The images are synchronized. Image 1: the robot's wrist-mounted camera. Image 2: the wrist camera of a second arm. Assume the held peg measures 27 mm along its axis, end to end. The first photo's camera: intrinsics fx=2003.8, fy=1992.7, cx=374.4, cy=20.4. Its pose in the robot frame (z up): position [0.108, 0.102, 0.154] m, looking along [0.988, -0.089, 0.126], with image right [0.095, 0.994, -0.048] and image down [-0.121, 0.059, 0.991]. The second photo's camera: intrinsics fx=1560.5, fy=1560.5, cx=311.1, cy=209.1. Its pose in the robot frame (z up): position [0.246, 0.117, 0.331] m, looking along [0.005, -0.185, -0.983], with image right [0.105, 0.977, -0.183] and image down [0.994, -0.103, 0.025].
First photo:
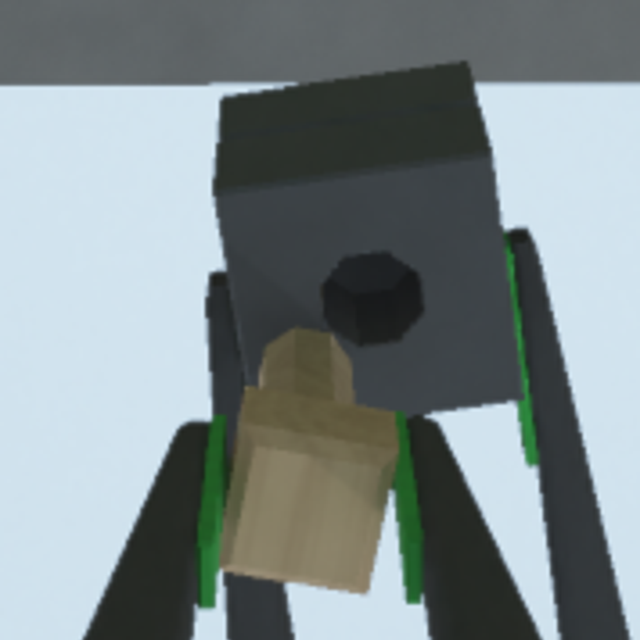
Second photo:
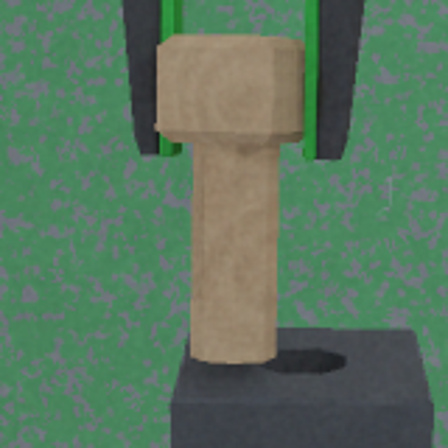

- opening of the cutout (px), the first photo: (371, 299)
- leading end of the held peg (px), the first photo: (304, 371)
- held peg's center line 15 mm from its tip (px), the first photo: (305, 444)
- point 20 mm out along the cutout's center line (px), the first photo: (383, 424)
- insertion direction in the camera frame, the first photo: [-0.04, -0.30, 0.95]
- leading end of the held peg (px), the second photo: (233, 356)
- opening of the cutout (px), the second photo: (302, 360)
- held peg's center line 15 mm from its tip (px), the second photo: (235, 182)
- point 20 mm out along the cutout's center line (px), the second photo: (303, 138)
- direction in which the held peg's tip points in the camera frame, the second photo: [-0.02, 1.00, 0.07]
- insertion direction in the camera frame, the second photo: [-0.01, 0.98, 0.20]
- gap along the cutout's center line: 2 mm
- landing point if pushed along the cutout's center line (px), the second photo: (233, 375)
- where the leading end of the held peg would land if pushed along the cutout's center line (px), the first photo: (304, 361)
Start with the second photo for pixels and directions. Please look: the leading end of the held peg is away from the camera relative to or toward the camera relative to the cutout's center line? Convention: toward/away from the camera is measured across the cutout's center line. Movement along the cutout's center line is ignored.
toward
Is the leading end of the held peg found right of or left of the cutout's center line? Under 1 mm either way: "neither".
left
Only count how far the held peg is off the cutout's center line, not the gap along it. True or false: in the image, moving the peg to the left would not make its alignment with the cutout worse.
False
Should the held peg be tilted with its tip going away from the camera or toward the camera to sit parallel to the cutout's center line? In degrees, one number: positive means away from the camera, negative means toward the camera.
7.3
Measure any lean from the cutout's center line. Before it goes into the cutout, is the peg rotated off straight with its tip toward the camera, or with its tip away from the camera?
It's rotated with its tip toward the camera.
